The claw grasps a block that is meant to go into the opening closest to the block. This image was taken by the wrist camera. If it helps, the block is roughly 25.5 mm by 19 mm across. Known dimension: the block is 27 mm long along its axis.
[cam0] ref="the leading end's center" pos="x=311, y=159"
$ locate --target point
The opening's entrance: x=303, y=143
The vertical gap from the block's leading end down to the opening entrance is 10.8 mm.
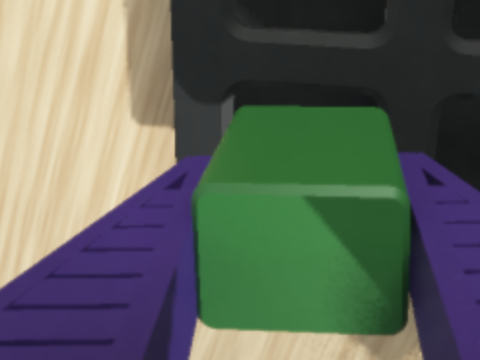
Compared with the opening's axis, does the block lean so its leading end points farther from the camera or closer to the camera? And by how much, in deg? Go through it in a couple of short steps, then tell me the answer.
If it were straight, the block would be seen about 34° from end-on
It's seen about 26° from end-on
Its back end leans 34 - 26 = 8° closer to the camera, so its leading end points farther from the camera
Answer: 8 deg farther
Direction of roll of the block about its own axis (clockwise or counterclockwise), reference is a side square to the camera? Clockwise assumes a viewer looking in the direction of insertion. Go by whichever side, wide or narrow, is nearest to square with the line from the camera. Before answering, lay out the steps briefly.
Across its leading end, its midline runs from x=240, y=158 to x=382, y=160
Square to the camera, that would run from x=241, y=150 to x=382, y=168
So it's rolled about 6° counterclockwise
Answer: Counterclockwise
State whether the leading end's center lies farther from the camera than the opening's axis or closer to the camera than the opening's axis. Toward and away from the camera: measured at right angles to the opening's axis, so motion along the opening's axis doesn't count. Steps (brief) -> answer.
Leading end at x=311, y=159, opening at x=303, y=143
Gap along the axis ≈ 10.8 mm
Pushed straight in, it lands at x=314, y=125
Its miss has a component of 18.5 px closer to the camera
Scale that way ≈ 4.71 px/mm
Offset = 18.5 / 4.71 = 3.9 mm
Answer: Closer
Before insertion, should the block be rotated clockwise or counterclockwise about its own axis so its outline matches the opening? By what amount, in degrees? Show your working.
Across its leading end, its midline runs from x=240, y=158 to x=382, y=160
Matched to the opening, that would run from x=240, y=154 to x=382, y=164
So it's rolled about 3° counterclockwise
Answer: 3 deg clockwise
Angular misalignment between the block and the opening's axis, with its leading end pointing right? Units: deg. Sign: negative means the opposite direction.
1
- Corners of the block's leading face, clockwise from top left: x=239, y=109, x=383, y=110, x=382, y=209, x=242, y=205
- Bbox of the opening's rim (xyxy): [231, 88, 380, 195]
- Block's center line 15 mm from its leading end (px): x=305, y=209
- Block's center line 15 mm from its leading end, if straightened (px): x=306, y=222
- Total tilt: 8 deg
